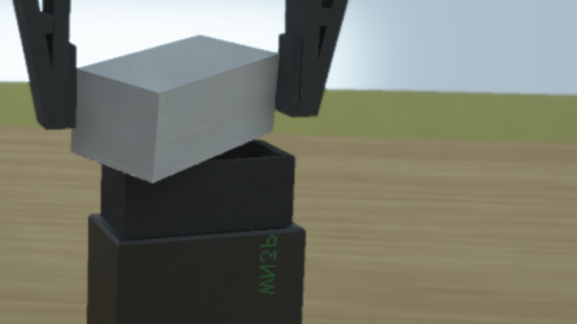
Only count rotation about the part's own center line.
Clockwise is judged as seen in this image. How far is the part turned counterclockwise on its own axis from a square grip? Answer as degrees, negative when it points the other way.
+32

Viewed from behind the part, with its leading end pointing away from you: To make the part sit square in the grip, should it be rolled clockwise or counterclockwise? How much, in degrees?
32° clockwise

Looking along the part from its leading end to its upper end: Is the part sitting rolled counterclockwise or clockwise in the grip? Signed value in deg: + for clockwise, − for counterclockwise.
+32
